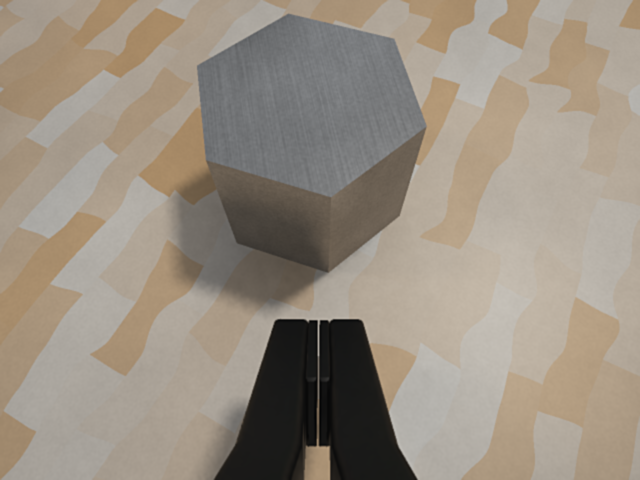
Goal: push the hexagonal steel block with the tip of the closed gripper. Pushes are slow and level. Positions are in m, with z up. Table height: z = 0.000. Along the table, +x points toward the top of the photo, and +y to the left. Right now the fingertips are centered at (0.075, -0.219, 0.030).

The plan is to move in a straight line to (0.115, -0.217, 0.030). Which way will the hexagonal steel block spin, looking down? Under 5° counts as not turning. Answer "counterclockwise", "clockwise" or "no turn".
no turn
